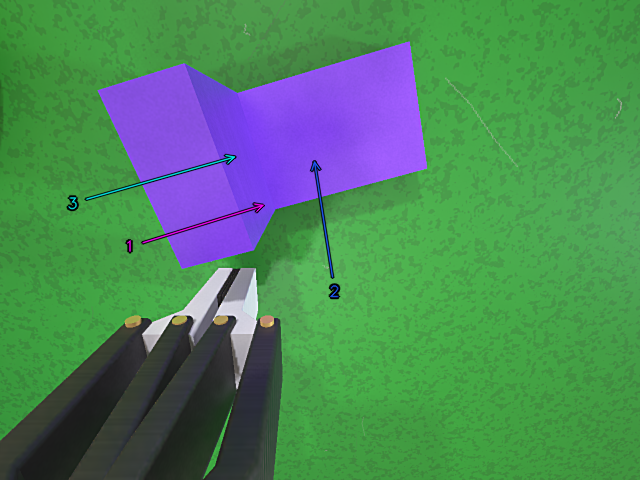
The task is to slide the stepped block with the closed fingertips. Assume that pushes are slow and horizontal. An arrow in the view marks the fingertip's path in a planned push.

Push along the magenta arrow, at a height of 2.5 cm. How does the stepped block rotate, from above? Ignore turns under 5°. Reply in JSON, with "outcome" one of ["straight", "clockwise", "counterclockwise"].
{"outcome": "counterclockwise"}
